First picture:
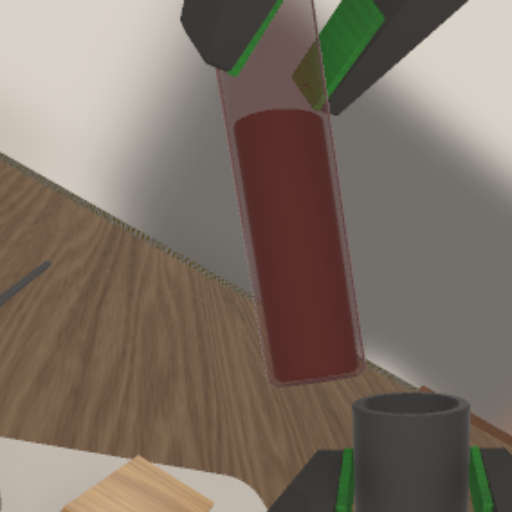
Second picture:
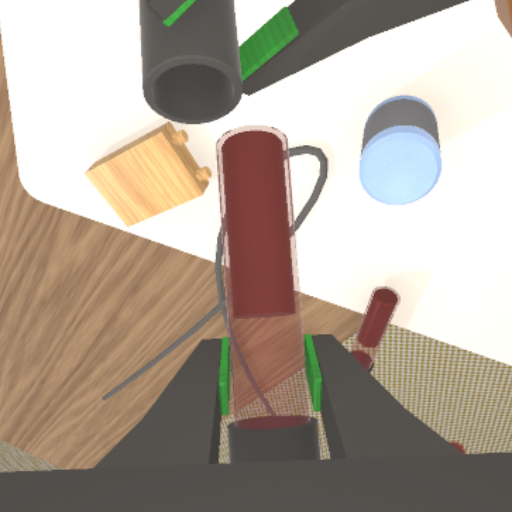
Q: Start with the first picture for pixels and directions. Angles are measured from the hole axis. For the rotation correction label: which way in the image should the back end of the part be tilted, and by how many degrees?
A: Right, 7°

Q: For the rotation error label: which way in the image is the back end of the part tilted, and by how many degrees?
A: Left, 7°

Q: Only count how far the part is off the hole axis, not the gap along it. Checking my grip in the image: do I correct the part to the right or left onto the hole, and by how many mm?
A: Right, 17 mm

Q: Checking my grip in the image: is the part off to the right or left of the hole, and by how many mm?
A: Left, 17 mm

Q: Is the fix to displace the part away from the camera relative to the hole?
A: Yes

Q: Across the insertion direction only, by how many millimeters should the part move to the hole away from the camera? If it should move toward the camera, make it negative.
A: +3 mm

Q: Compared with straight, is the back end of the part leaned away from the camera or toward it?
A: Away from the camera

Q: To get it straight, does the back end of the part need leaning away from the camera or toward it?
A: Toward the camera

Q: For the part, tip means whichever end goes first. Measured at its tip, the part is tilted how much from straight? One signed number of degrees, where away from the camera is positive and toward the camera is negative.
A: -7°
